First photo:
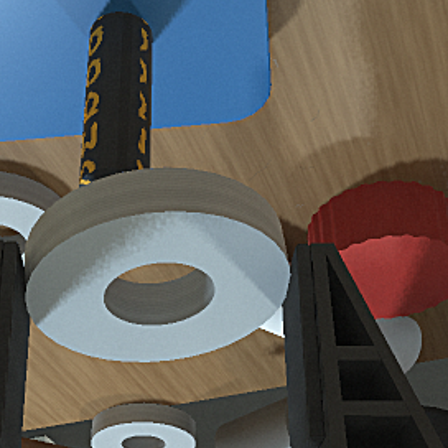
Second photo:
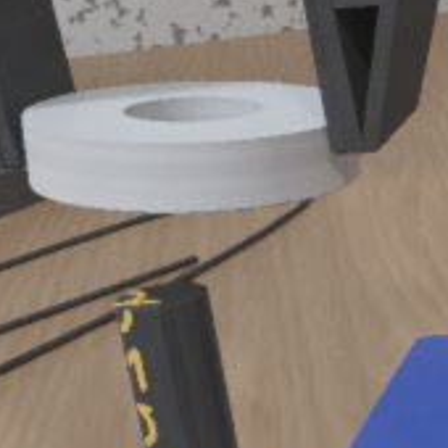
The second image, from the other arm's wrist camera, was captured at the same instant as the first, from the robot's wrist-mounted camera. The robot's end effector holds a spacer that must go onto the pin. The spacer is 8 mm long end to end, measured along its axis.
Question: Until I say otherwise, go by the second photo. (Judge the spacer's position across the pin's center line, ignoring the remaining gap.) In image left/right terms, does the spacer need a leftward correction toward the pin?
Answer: Yes
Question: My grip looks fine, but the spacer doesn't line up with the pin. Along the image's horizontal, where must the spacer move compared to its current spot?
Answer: To the left of it.
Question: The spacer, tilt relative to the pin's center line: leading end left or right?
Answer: Left
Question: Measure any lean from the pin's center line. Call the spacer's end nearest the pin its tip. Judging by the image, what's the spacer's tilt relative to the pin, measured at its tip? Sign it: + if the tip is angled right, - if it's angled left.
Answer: -6°
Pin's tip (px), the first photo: x=114, y=190
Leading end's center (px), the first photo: x=154, y=252
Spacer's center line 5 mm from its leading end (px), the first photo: x=157, y=280
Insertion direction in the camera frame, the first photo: [0.00, -0.85, 0.53]
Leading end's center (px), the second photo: x=199, y=174
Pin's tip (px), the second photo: x=161, y=296
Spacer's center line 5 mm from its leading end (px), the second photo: x=196, y=132
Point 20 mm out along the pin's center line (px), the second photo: x=127, y=129
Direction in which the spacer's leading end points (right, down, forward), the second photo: [-0.01, 0.92, 0.39]
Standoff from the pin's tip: 13.8 mm
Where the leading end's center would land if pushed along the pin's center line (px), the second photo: x=220, y=287
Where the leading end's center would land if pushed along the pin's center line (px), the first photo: x=155, y=179
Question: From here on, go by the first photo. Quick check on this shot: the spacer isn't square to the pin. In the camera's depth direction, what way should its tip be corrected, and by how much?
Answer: Toward the camera, 2°
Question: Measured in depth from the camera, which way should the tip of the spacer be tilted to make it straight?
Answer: Toward the camera
